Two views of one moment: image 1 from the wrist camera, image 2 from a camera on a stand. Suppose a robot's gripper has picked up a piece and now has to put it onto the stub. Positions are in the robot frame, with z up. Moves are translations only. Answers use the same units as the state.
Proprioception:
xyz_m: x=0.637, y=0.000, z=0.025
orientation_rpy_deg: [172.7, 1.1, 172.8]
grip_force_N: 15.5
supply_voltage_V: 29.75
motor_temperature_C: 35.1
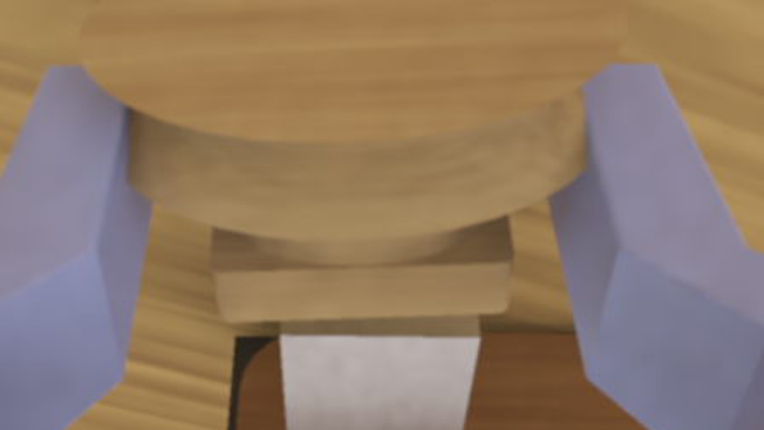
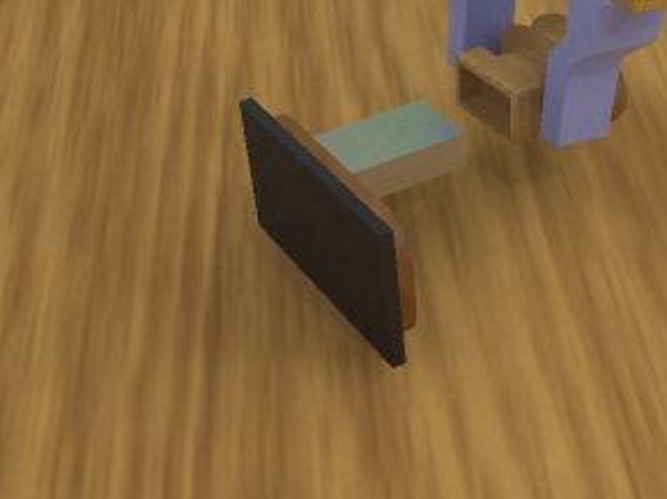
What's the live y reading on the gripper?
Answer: 0.000 m
